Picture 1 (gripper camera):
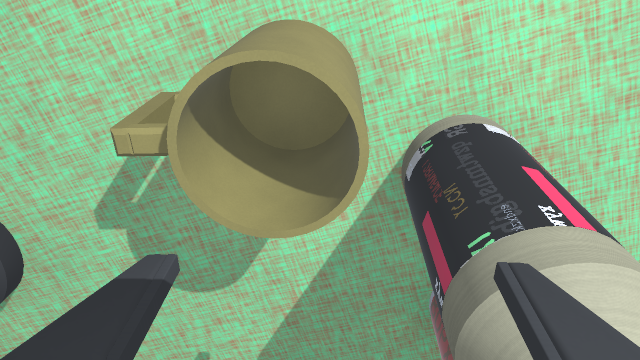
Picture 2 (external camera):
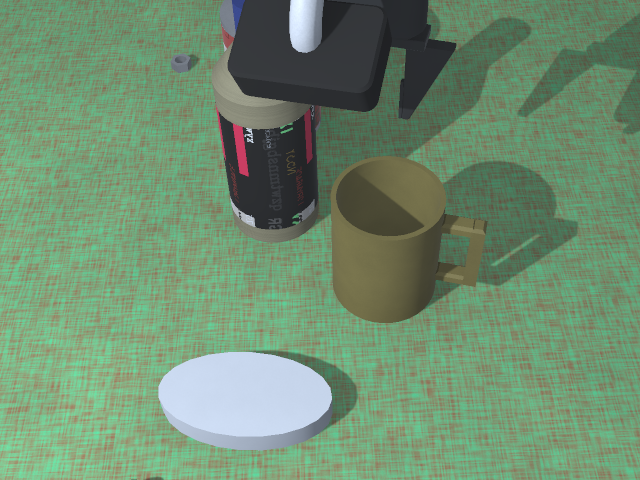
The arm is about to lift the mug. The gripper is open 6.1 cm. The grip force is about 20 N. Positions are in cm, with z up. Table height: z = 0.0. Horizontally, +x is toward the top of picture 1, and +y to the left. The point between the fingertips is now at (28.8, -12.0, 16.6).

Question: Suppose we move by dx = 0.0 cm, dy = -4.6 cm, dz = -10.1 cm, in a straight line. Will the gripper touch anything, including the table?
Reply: Yes.
